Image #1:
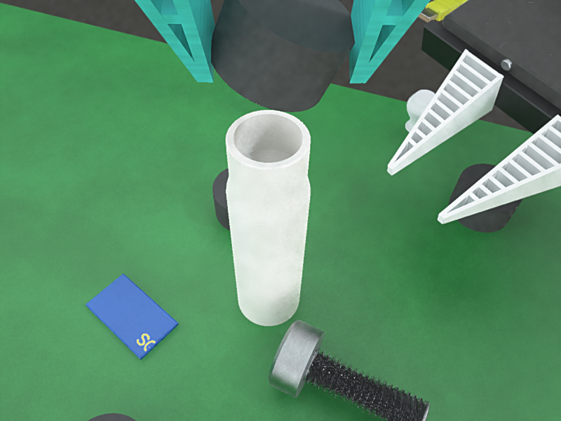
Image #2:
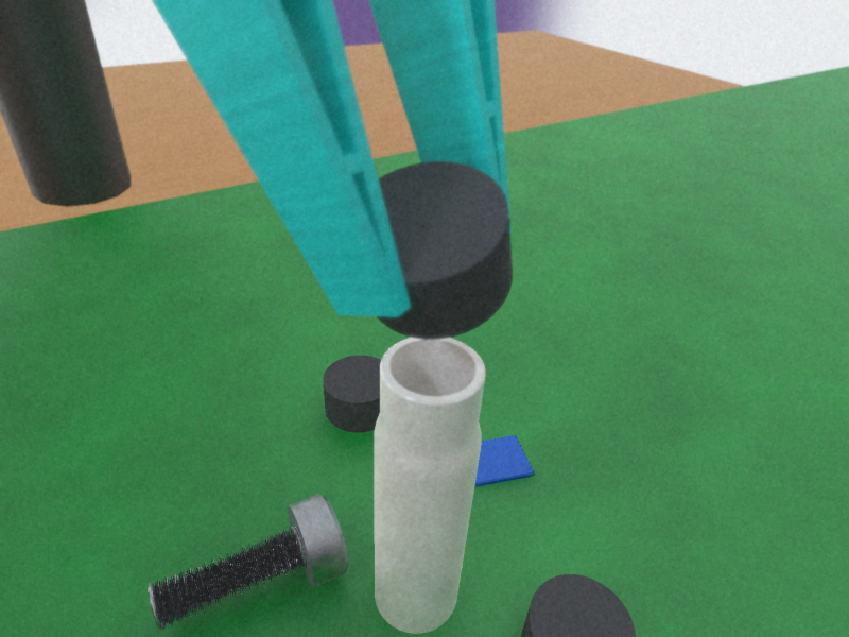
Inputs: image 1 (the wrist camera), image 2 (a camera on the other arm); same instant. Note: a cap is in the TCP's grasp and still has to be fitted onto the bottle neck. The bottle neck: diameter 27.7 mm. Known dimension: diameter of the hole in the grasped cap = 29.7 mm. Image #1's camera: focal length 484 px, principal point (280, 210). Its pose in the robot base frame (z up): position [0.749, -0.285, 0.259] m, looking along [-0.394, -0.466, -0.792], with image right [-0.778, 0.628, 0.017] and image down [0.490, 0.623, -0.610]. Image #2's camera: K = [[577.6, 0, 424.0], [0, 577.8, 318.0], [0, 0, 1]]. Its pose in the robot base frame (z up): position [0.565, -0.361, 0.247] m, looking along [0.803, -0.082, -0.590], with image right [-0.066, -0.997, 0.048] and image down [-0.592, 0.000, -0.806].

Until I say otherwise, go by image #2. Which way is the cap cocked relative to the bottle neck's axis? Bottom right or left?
right
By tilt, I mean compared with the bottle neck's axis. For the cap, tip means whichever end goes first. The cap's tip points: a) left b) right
b
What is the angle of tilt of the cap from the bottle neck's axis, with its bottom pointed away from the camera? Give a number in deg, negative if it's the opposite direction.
+19.1
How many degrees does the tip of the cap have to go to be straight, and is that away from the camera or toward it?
19.1°, toward the camera
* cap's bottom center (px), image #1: (267, 68)
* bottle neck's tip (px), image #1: (268, 137)
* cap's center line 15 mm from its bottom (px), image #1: (289, 22)
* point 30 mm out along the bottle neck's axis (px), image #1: (267, 58)
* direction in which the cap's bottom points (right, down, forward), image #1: [-0.39, 0.57, 0.73]
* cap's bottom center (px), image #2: (438, 278)
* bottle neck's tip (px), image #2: (432, 366)
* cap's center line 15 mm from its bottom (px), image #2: (428, 234)
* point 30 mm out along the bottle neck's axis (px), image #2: (440, 267)
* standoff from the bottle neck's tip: 26.9 mm
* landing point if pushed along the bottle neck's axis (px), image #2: (431, 365)
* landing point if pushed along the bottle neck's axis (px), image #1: (268, 138)
